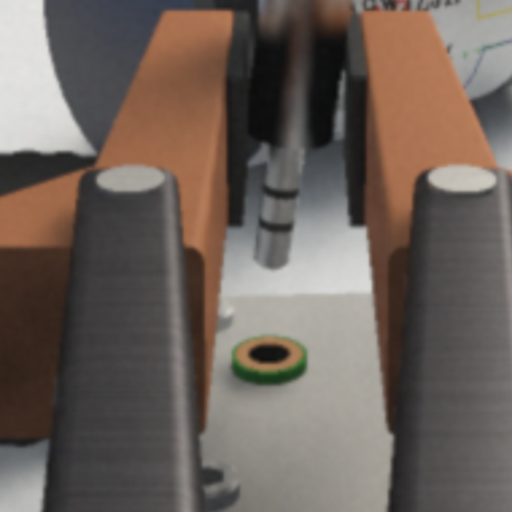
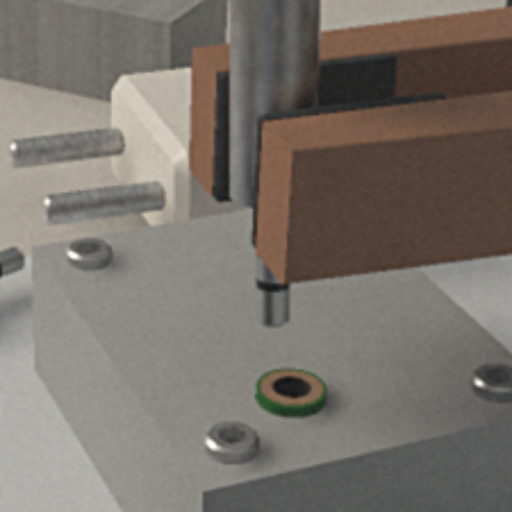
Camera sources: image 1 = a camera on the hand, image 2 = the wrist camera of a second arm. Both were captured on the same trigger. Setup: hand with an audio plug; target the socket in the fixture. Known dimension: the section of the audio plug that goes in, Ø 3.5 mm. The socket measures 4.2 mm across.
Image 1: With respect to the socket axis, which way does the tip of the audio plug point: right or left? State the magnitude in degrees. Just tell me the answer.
Left, 7.3°
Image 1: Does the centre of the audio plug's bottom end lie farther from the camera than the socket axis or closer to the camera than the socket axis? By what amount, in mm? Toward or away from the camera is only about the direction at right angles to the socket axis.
Farther, 2.5 mm
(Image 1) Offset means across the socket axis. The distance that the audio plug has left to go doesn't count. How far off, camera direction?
2.5 mm too far from the camera.
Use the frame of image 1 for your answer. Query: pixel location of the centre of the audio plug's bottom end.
(270, 264)
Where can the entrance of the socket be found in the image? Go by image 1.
(269, 354)
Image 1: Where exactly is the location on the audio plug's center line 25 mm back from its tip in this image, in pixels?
(303, 24)
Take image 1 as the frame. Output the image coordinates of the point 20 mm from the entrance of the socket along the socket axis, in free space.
(268, 163)
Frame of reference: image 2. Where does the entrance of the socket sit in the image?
(291, 387)
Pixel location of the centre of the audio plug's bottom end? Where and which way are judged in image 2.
(272, 322)
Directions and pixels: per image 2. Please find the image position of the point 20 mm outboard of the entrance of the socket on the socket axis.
(303, 220)
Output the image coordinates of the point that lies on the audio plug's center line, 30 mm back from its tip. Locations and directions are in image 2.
(274, 38)
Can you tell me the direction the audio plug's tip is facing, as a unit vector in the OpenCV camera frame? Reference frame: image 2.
[0.02, 0.93, 0.36]
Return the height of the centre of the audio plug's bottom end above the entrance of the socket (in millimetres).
8.4 mm
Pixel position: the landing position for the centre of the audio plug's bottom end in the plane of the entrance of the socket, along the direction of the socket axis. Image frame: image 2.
(268, 390)
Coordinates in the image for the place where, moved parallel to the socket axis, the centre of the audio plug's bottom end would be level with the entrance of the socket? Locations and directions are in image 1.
(271, 341)
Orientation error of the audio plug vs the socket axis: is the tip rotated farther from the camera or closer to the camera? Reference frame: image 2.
Closer
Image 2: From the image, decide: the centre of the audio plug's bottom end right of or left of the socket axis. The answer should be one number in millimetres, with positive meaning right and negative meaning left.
-2.4
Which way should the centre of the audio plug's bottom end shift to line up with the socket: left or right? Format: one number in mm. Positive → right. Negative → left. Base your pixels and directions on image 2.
2.4
